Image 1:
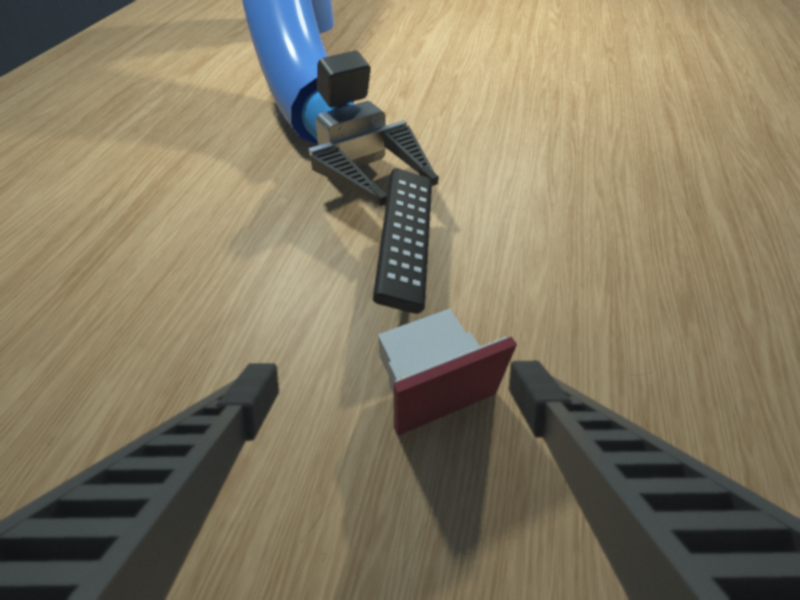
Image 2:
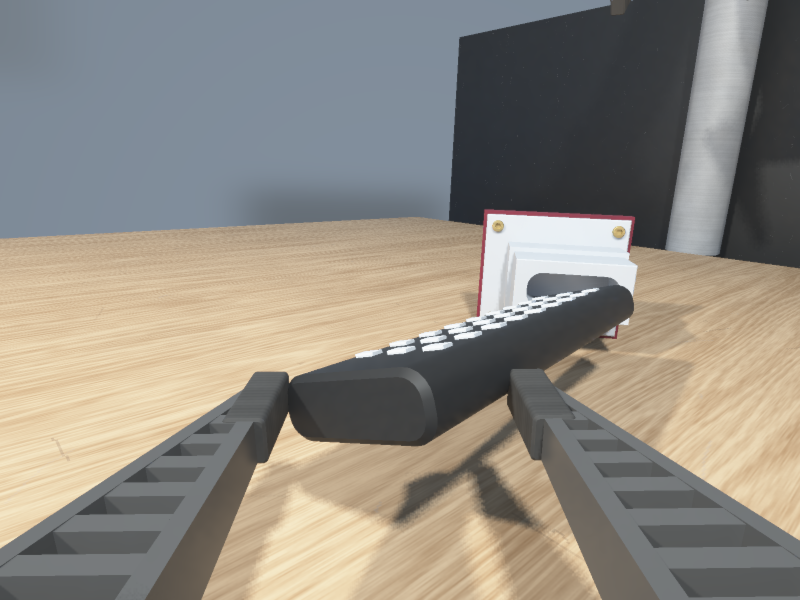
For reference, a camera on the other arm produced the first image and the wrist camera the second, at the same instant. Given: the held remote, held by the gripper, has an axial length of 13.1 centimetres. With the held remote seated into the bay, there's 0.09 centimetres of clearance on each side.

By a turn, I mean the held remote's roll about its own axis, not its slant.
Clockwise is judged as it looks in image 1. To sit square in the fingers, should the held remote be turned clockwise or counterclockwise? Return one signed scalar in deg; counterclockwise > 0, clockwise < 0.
13
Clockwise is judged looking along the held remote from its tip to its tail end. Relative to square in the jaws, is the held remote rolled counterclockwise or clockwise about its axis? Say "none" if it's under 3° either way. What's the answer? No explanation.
clockwise
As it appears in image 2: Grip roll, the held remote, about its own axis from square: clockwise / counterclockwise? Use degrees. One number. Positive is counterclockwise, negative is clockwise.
13
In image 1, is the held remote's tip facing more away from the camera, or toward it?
toward
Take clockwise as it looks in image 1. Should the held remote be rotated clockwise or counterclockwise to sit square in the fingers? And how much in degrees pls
13° counterclockwise
